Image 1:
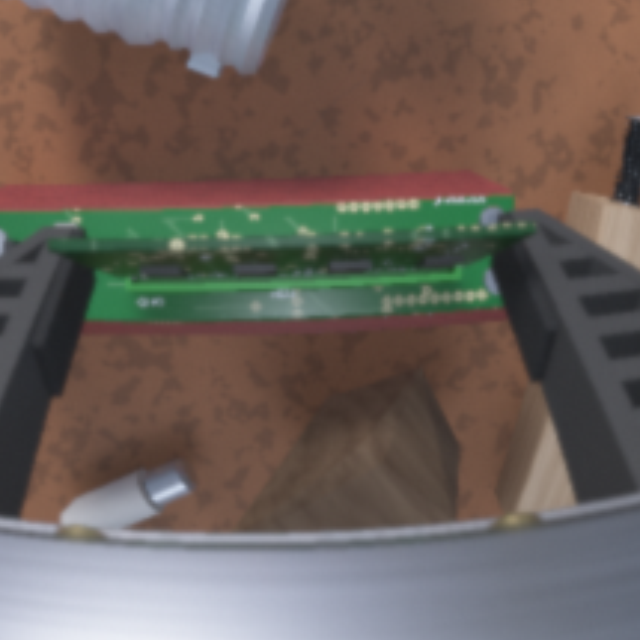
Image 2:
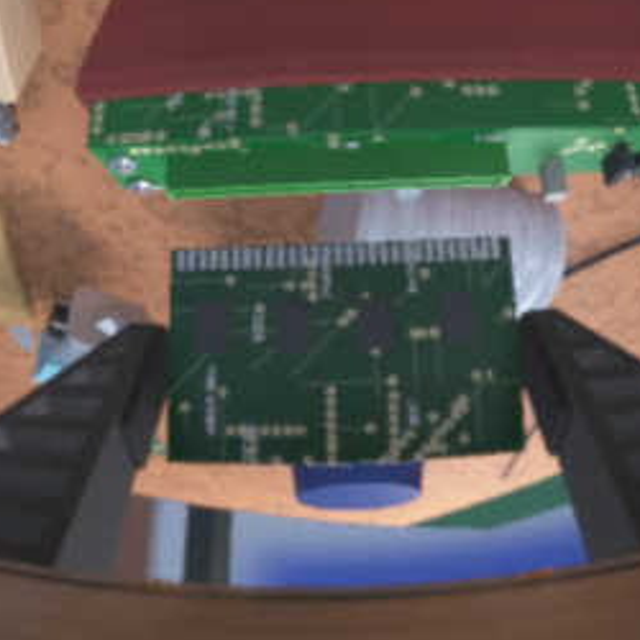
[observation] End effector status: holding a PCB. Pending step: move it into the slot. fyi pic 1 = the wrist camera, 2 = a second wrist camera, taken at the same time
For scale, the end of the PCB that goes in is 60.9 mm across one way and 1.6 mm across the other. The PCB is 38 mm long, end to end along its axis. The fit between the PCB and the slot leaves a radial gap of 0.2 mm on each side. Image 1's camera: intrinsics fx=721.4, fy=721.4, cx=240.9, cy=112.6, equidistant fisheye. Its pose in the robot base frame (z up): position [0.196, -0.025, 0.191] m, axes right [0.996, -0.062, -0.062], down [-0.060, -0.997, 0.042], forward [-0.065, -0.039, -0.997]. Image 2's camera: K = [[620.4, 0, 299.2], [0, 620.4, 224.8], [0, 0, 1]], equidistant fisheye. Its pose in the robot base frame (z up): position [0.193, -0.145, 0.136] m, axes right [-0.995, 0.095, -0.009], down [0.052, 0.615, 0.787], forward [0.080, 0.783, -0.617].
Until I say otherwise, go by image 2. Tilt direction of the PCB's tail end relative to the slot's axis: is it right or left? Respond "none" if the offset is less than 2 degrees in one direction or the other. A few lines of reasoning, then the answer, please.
Leading end at (340, 243)
30 mm back along its center line: (345, 416)
If it were straight, that would be at (345, 416)
The difference has a component of 0.0 px left
At about 5.99 px/mm, that's 0.0 / 5.99 = 0.0 mm
Its tail end leans asin(0.0 / 30) = 0° that way
Answer: none
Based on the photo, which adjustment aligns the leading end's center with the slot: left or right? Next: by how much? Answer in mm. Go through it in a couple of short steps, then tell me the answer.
Leading end at (340, 243), slot at (338, 187)
Gap along the axis ≈ 10.7 mm
Pushed straight in, it lands at (338, 187)
Its miss has a component of 0.0 px left
Scale that way ≈ 5.5 px/mm
Offset = 0.0 / 5.5 = 0.0 mm
Answer: 0.0 mm
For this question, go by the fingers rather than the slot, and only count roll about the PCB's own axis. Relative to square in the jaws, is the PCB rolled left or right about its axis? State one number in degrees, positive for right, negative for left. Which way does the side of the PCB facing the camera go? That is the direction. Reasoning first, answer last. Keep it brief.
Across its leading end, its midline runs from (177, 249) to (503, 237)
Square in the fingers, that would run from (177, 249) to (503, 237)
So it's rolled about 0°
Answer: 0
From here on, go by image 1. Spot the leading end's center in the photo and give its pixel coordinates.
(293, 270)
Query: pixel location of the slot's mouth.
(293, 276)
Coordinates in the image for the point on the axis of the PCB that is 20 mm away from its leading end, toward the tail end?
(292, 257)
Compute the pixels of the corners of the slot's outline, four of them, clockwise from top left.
(134, 273), (451, 262), (452, 273), (134, 284)
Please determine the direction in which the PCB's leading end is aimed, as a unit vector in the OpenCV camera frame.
[0.07, 0.31, 0.95]
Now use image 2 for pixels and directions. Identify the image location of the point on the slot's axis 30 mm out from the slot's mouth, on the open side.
(343, 353)
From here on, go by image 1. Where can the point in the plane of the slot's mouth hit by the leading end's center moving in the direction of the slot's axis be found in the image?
(293, 276)
